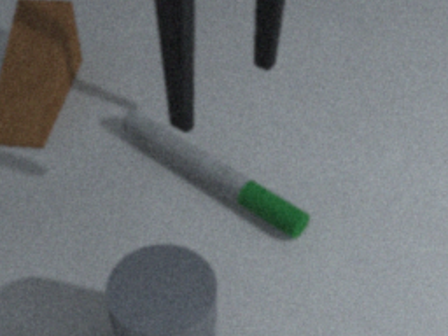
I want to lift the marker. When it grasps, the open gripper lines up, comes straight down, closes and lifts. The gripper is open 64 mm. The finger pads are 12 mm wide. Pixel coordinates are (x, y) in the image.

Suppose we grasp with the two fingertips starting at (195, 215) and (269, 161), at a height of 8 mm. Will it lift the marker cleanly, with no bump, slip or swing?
Yes.
